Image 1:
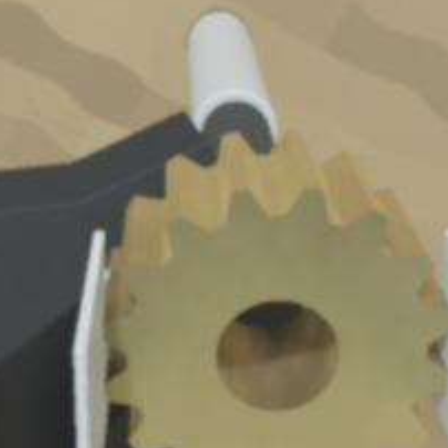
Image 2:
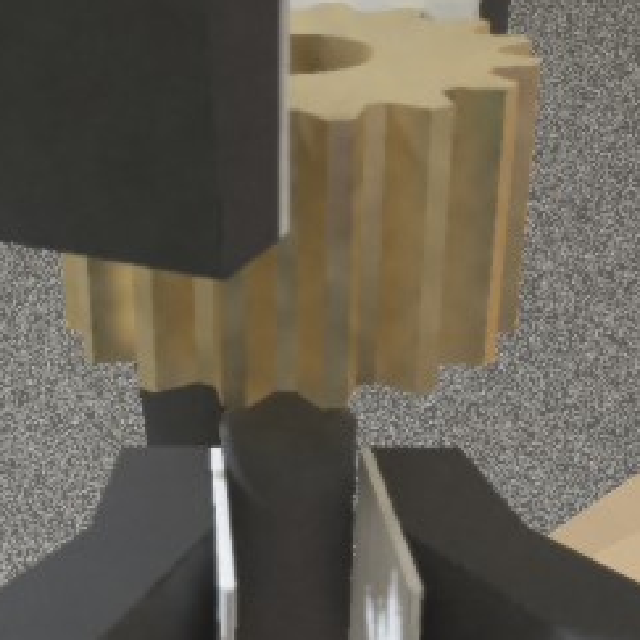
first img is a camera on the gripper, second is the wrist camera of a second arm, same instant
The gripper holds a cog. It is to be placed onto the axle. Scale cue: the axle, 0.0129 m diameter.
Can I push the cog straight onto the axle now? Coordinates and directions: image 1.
Yes. It's lined up and straight, so push it straight on.
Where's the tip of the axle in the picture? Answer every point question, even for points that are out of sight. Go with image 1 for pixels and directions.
[257, 253]
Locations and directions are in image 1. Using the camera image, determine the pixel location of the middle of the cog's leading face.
[263, 279]
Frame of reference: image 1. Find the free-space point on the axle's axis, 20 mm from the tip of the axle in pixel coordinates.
[268, 312]
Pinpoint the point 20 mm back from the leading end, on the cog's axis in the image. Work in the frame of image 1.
[275, 346]
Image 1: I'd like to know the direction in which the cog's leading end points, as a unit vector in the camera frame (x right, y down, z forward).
[-0.01, -0.37, 0.93]
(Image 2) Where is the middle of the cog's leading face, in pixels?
[288, 308]
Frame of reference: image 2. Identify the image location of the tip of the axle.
[288, 406]
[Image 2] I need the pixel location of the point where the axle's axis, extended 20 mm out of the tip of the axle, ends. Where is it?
[290, 200]
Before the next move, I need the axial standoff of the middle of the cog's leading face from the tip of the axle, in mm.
9.8 mm
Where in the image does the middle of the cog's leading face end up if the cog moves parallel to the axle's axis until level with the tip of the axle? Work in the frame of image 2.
[287, 406]
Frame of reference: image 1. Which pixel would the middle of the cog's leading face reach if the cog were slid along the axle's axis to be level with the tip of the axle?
[258, 251]
